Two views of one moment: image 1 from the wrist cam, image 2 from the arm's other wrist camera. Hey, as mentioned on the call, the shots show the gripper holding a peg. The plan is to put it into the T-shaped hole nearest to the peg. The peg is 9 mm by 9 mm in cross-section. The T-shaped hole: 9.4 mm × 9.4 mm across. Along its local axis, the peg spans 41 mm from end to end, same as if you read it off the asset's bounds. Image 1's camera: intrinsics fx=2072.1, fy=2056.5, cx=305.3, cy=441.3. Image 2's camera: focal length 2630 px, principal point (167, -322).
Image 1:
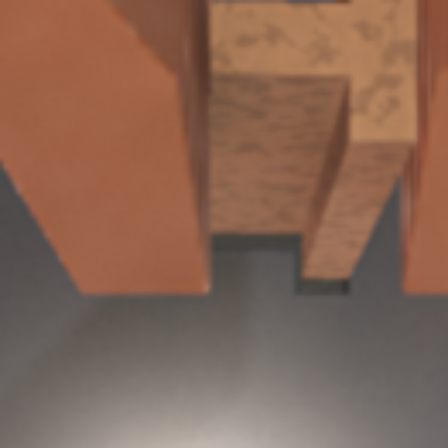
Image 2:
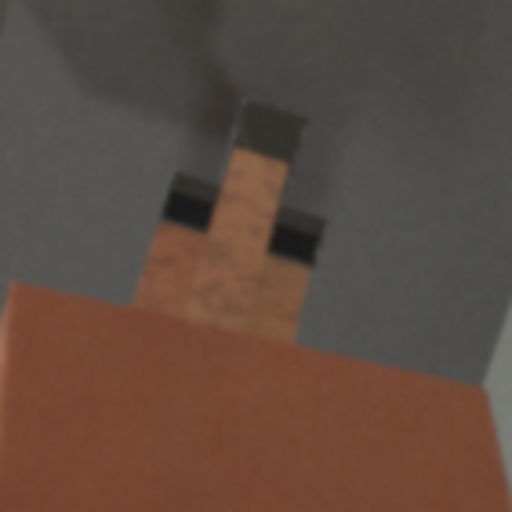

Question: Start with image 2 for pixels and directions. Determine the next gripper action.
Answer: It's lined up and straight, so slide it straight in.

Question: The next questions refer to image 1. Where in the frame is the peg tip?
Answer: (276, 207)

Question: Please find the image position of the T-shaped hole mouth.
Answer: (276, 221)

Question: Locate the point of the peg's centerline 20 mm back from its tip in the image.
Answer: (291, 140)

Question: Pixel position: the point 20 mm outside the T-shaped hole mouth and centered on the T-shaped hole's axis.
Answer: (290, 161)

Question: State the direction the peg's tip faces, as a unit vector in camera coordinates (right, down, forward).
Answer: [-0.05, 0.07, 1.00]

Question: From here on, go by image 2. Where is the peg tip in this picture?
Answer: (241, 222)

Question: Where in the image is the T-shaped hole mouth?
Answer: (255, 177)

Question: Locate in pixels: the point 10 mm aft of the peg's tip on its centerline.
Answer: (213, 320)

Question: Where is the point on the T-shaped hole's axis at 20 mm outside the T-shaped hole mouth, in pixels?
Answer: (198, 373)

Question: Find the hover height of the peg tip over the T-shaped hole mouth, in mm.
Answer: 5.3

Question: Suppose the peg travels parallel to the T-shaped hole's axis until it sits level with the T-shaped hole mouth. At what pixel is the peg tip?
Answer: (255, 174)

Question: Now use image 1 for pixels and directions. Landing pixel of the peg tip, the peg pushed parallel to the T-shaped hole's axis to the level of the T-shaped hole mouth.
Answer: (273, 222)

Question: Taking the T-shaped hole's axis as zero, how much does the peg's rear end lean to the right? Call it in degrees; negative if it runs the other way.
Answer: 0
